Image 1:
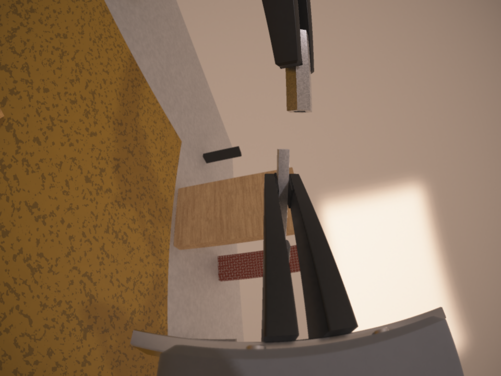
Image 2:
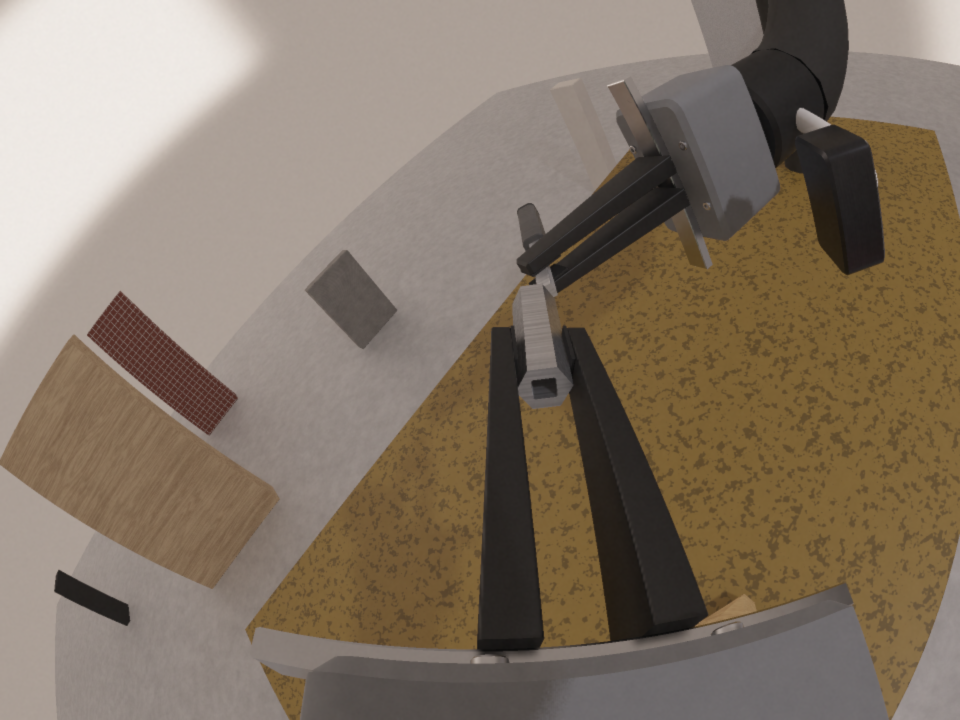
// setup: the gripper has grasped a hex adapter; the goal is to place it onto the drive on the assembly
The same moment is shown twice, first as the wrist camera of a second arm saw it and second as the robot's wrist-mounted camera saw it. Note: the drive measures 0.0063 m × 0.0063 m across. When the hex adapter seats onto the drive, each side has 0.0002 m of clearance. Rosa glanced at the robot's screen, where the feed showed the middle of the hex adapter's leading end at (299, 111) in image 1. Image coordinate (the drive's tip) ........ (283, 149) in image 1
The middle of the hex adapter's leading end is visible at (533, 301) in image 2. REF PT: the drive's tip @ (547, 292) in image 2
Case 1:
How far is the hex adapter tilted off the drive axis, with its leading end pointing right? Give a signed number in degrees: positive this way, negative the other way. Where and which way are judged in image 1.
1.1
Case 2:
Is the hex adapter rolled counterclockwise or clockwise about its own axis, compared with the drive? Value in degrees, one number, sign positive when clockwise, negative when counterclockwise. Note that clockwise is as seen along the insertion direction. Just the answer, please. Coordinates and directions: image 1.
22.0
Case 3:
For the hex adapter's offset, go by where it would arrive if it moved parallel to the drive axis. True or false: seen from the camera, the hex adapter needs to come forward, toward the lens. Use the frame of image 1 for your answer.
True
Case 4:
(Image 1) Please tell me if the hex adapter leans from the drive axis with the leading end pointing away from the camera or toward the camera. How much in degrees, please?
Toward, 0.9°
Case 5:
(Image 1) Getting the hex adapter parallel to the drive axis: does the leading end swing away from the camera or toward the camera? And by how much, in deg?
Away, 0.9°
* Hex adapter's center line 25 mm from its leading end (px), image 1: (298, 70)
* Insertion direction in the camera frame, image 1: [0.00, 0.97, 0.23]
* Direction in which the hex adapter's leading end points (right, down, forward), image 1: [0.02, 0.98, 0.21]
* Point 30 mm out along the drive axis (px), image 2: (556, 328)
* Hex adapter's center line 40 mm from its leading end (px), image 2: (542, 367)
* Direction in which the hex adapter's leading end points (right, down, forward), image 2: [0.04, -0.58, 0.81]
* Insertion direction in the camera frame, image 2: [0.04, -0.56, 0.83]
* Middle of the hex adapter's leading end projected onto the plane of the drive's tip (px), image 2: (529, 277)
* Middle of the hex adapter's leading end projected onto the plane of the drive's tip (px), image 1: (299, 149)
